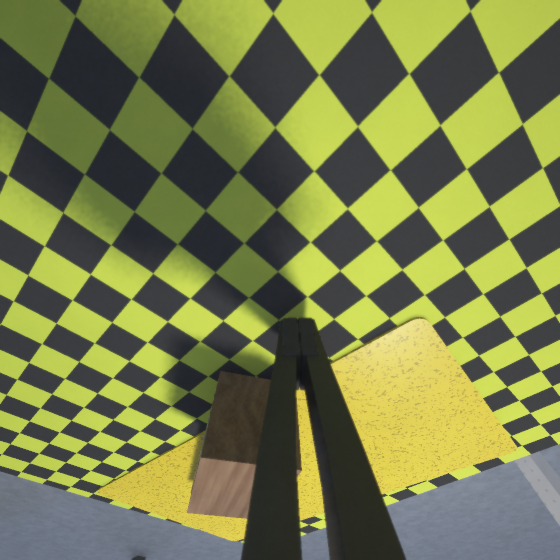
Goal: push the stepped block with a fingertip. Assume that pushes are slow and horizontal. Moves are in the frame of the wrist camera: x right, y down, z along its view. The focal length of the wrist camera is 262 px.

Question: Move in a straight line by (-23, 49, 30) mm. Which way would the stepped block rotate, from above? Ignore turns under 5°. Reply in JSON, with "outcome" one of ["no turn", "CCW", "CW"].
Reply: {"outcome": "no turn"}

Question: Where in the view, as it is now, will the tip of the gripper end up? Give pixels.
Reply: (260, 397)

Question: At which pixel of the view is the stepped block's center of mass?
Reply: (239, 450)
